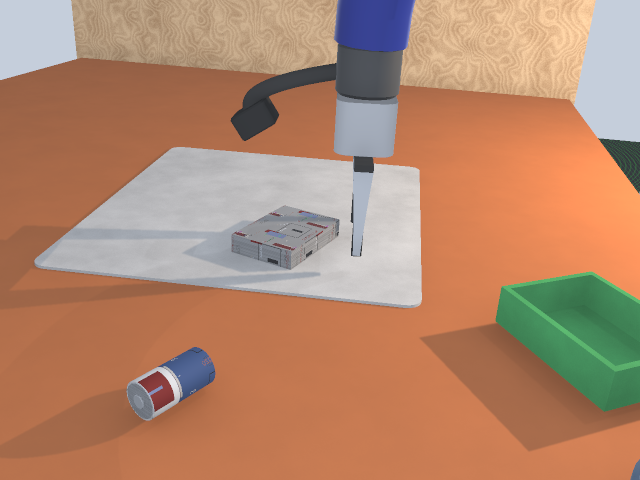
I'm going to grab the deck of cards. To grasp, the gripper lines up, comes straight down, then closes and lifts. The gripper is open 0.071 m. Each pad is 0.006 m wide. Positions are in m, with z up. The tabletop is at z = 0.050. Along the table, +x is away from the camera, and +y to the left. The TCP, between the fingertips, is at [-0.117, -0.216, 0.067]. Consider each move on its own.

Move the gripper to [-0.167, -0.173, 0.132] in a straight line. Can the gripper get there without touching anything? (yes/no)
yes

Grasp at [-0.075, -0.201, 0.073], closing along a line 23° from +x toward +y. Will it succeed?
No

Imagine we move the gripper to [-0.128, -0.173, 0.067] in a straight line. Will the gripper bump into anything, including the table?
Yes.

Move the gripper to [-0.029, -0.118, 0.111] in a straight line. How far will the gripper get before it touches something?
All the way

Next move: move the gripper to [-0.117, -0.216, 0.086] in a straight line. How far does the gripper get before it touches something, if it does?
All the way
